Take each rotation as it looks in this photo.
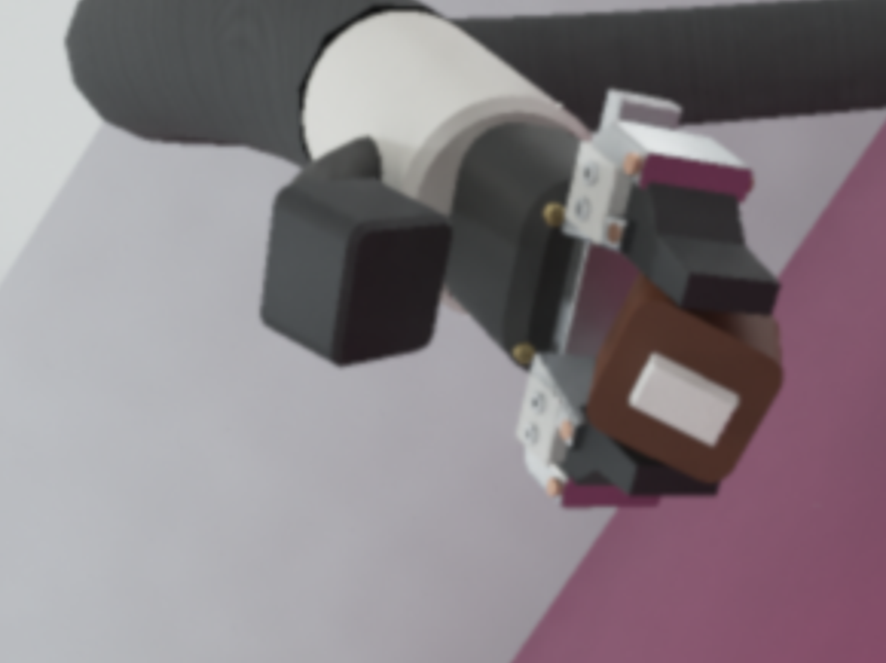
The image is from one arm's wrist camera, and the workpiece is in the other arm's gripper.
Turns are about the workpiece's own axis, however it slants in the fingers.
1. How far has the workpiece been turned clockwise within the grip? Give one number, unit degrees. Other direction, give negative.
12
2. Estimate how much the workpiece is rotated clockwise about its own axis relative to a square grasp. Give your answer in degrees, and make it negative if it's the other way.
12
